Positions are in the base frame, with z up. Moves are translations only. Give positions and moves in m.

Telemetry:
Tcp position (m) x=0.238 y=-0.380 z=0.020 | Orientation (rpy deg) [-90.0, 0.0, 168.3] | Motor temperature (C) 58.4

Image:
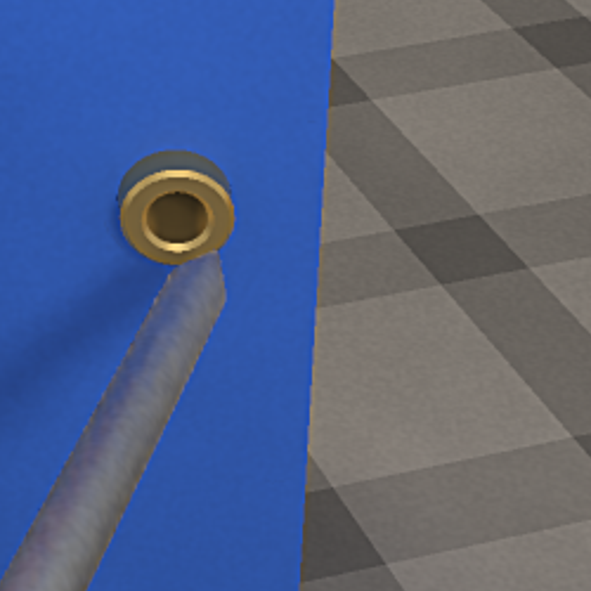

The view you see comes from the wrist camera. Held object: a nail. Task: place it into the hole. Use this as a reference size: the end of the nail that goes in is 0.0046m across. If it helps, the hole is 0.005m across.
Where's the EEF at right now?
x=0.238 y=-0.380 z=0.020

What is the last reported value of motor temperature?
58.4 C
